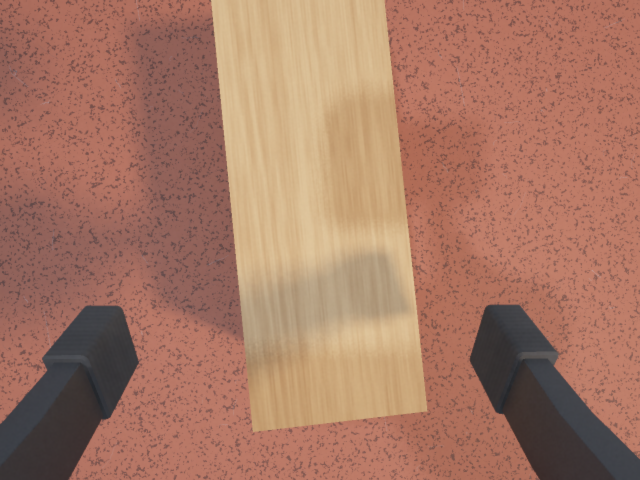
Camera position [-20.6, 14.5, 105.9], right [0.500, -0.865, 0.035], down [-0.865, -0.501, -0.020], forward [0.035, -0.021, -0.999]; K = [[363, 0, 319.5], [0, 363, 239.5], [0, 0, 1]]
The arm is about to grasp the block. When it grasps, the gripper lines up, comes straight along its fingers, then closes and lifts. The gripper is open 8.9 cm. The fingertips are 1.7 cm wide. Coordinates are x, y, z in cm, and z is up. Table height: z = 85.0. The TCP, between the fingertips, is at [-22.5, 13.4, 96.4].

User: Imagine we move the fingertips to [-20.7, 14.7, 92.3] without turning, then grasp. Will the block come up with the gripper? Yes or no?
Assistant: Yes
